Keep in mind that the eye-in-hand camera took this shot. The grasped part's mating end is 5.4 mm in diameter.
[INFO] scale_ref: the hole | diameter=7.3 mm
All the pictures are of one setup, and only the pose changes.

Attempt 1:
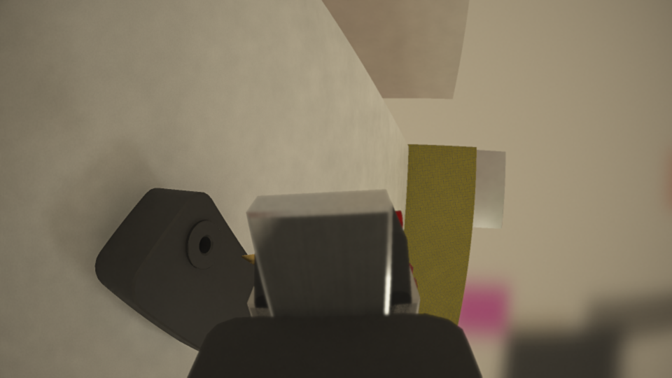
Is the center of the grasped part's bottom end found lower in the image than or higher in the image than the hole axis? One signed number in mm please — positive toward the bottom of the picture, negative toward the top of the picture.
+1

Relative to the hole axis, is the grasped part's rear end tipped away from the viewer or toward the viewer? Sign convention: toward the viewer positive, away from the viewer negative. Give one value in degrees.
0.0
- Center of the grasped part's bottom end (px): [242, 256]
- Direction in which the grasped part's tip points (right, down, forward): [-0.95, -0.06, 0.32]
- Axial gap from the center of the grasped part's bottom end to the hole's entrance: 21 mm

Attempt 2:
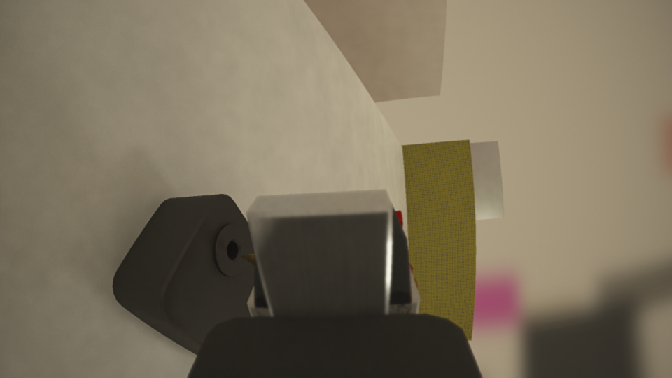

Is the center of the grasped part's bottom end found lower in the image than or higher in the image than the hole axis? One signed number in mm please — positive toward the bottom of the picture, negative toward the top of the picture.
+2
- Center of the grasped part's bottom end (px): [242, 256]
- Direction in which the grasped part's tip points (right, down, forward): [-0.95, -0.06, 0.32]
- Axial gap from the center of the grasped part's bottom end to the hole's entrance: 5 mm
